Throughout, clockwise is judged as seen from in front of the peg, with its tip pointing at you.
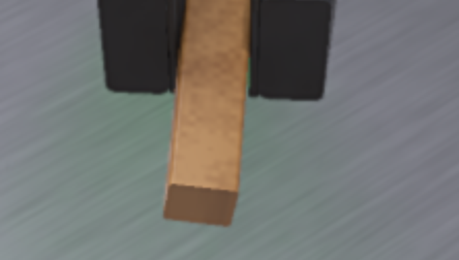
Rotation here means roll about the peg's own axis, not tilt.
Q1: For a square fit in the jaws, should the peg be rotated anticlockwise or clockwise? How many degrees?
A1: anticlockwise, 7°

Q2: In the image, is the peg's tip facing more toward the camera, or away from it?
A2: toward

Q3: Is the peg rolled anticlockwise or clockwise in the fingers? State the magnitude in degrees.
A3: clockwise, 7°
